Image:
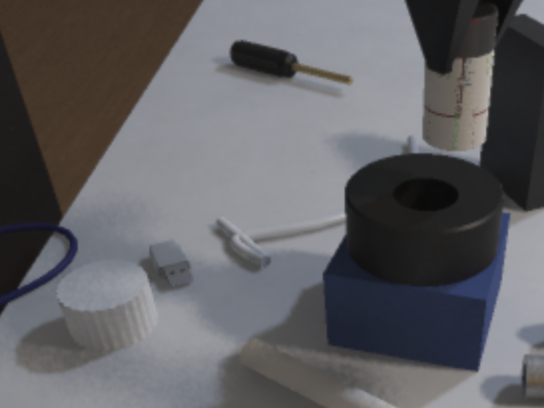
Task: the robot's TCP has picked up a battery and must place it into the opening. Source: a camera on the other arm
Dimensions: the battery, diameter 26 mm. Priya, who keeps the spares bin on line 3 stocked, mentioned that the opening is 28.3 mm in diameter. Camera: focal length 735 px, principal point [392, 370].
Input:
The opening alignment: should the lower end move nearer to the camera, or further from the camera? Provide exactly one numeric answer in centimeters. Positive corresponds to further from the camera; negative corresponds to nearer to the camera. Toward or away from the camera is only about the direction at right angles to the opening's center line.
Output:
-0.54
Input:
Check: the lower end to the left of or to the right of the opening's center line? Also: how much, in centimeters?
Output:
right, 1.04 cm
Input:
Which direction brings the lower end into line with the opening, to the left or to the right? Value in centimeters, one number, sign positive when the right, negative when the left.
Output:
-1.04
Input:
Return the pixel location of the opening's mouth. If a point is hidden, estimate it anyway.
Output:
[425, 194]
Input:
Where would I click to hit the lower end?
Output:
[453, 137]
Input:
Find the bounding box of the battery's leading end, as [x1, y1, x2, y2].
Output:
[422, 124, 485, 151]
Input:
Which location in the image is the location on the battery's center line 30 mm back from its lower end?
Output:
[458, 63]
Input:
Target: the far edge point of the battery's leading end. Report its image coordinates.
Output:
[454, 124]
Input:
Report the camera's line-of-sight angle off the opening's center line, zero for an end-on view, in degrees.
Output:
60.8°
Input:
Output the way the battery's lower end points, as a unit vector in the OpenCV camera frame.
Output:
[-0.01, 0.73, 0.68]
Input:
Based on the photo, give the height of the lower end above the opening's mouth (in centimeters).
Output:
2.34 cm
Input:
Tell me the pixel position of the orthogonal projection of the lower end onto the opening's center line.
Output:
[428, 142]
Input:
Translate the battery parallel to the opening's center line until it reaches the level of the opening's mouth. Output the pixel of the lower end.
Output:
[450, 188]
